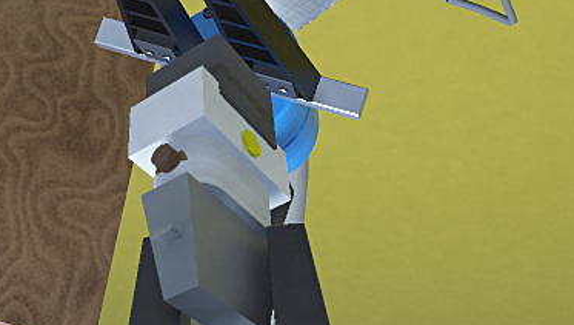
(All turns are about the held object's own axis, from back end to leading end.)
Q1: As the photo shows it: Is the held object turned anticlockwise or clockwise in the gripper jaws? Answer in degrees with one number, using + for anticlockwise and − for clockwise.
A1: +30
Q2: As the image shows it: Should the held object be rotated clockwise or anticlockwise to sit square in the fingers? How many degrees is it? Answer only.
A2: 30° clockwise
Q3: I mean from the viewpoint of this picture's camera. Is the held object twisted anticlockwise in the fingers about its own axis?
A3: yes
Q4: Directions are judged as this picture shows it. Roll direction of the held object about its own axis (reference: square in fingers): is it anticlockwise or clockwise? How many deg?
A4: 30° anticlockwise
